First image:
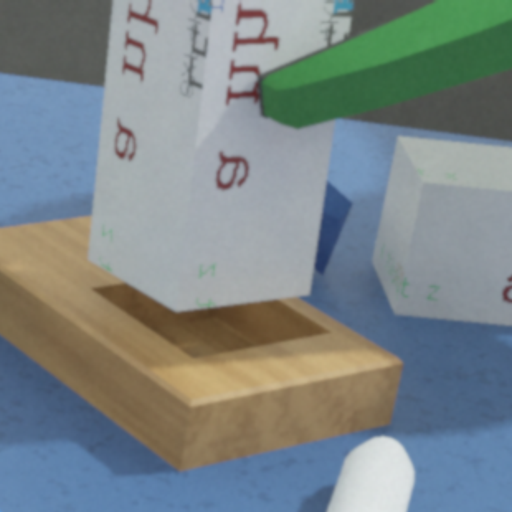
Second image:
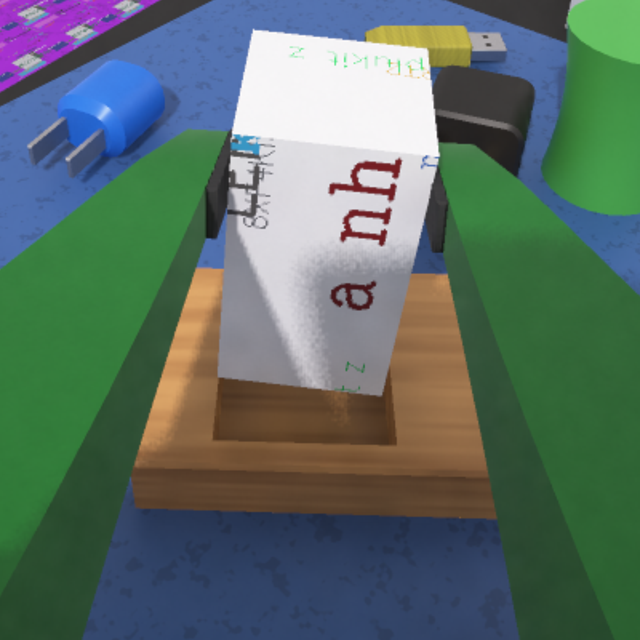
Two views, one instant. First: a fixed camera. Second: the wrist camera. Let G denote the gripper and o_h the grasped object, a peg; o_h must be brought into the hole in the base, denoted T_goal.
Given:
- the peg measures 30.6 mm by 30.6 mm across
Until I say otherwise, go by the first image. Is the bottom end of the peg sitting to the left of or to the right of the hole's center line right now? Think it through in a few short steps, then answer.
Leading end at (197, 277), hole at (209, 310)
Gap along the axis ≈ 7.9 mm
Pushed straight in, it lands at (191, 314)
Its miss has a component of 17.8 px left
Scale that way ≈ 5.15 px/mm
Offset = 17.8 / 5.15 = 3.5 mm
Final answer: left

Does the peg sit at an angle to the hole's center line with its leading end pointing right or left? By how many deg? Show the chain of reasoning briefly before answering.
Leading end at (197, 277)
50 mm back along its center line: (229, 15)
If it were straight, that would be at (238, 20)
The difference has a component of 9.4 px left
At about 5.56 px/mm, that's 9.4 / 5.56 = 1.7 mm
Its back end leans asin(1.7 / 50) = 2° that way, so its leading end points right
Final answer: right, 2 degrees

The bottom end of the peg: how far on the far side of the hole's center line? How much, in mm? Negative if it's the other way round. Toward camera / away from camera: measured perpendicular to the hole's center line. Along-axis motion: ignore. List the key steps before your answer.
The first image: leading end at (197, 277), hole at (209, 310)
The second image: leading end at (304, 323), hole at (304, 368)
Let g be the gap along the axis, d the offset away from the first image's camera, and s the offset to the right in the first image
s ≈ -3.5 mm
In the first image it looks 5.9 mm out along the axis: 0.92 g + 0.39 d = 5.9
In the second image it looks -0.5 mm across the axis (right is positive): 0.77 d - 0.63 s = -0.5
Solving: g = 7.9 mm, d = -3.5 mm
Final answer: -3.5

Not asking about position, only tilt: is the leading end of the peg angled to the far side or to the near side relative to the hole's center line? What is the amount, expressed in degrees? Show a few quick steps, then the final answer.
If it were straight, the peg would be seen about 68° from end-on
It's seen about 72° from end-on
Its back end leans 72 - 68 = 4° to the far side, so its leading end points to the near side
Final answer: near side, 4 degrees

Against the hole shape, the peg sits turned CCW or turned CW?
CW

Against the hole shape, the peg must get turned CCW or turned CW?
CCW
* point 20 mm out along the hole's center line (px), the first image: (225, 214)
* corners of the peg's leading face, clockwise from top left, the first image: (87, 259), (216, 246), (309, 294), (175, 311)
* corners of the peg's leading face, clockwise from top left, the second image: (236, 259), (379, 276), (381, 396), (217, 377)
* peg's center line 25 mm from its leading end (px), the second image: (317, 231)
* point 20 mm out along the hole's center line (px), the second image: (307, 298)
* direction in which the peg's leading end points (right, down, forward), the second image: [-0.08, 0.80, 0.60]
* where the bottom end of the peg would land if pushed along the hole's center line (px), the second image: (303, 349)
